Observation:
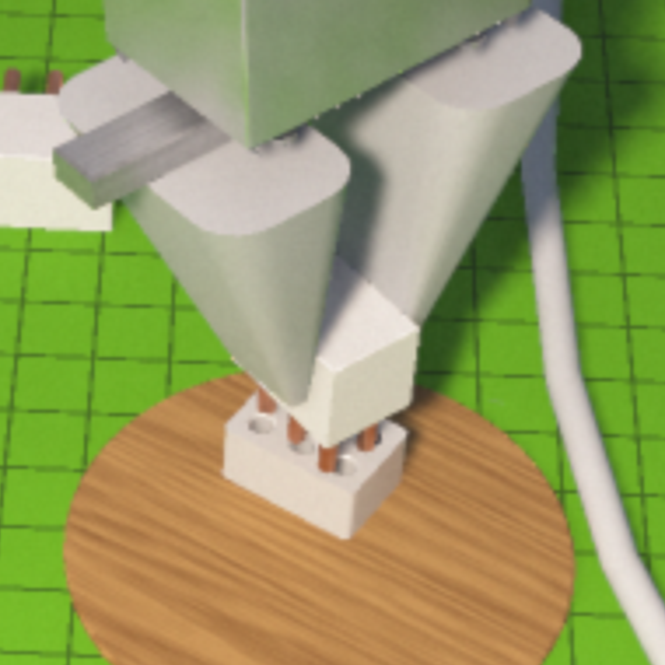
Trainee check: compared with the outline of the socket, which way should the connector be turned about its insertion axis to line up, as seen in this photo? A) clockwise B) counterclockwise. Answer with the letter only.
B
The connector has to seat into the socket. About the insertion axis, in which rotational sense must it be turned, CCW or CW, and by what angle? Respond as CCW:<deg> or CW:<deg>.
CCW:19
